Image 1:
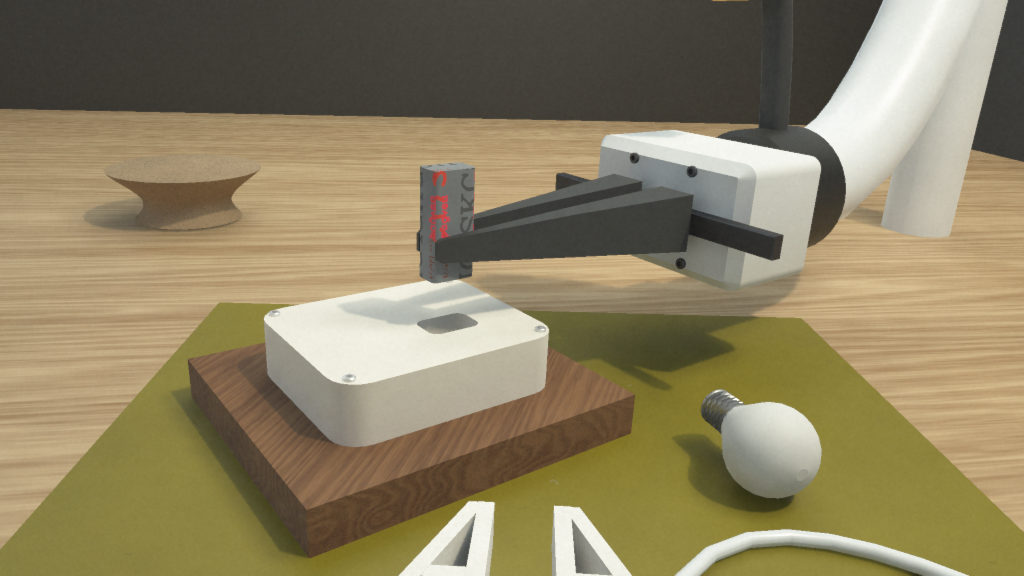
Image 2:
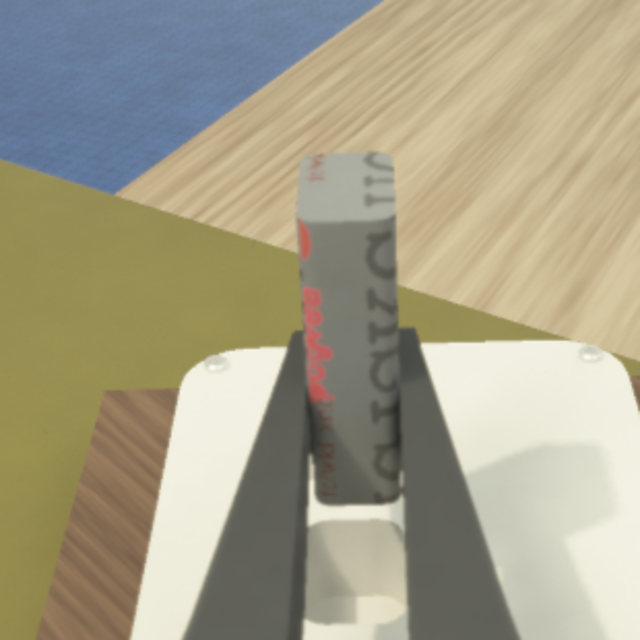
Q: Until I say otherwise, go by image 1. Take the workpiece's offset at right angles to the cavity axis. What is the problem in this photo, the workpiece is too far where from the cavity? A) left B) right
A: A
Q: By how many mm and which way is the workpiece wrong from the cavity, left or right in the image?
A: 0.9 mm left
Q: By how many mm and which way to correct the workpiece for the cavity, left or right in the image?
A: 0.9 mm right
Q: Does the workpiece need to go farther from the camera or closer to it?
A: Closer to the camera, by 1.2 mm.
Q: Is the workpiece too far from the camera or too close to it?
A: Too far from the camera, by 1.2 mm.
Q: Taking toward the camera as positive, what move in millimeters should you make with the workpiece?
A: 1.2 mm
